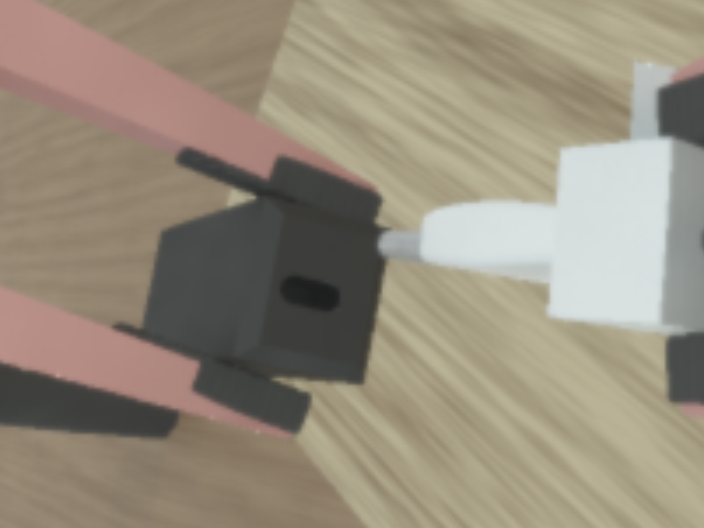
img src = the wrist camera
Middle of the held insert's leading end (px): (403, 247)
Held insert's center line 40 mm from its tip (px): (682, 243)
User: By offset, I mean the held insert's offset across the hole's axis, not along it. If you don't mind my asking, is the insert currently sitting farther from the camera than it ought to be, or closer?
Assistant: farther
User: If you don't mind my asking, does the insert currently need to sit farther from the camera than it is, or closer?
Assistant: closer
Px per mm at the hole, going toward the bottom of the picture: 7.2
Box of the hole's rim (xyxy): [281, 275, 340, 311]
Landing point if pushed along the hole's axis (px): (317, 260)
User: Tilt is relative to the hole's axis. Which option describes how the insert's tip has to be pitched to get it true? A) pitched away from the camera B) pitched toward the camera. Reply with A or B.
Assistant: A
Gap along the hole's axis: 27.5 mm
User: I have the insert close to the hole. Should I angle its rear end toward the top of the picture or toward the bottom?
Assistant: Top
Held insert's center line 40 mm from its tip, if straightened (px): (597, 218)
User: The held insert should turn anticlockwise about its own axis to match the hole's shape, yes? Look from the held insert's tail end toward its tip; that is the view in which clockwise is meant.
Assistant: No
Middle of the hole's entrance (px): (311, 293)
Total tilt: 16°
